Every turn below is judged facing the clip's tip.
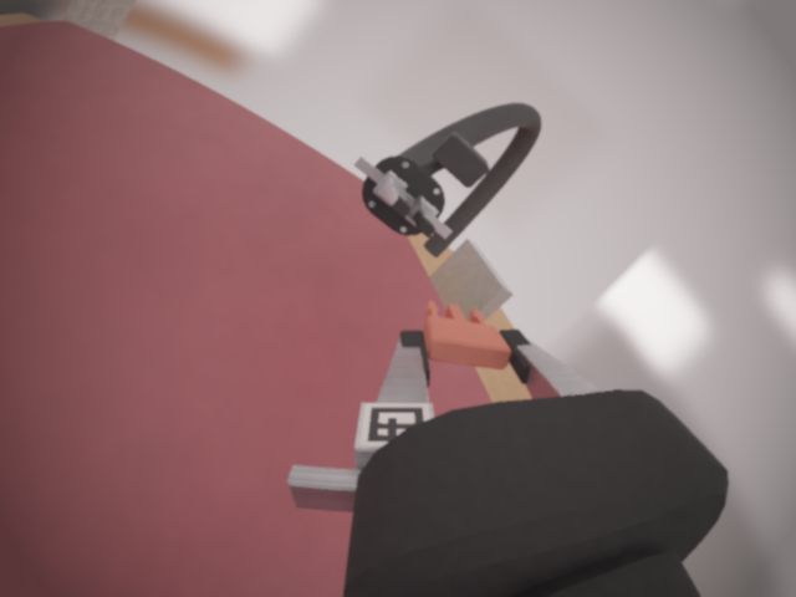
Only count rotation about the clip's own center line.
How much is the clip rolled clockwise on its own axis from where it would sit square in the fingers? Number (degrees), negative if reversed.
-10
